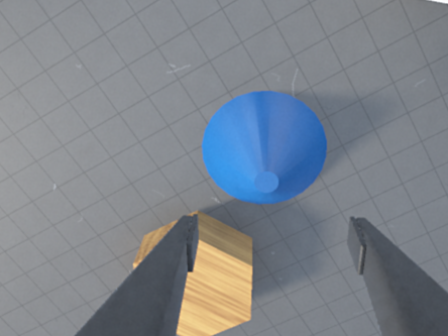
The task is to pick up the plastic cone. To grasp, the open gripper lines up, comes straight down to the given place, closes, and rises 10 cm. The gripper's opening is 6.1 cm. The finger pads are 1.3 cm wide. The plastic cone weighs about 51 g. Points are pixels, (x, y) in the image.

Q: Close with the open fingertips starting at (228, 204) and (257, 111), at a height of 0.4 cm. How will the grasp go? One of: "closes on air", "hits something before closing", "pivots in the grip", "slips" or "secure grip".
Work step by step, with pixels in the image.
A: Way in: a finger hits the plastic cone at (268, 118).
Answer: hits something before closing
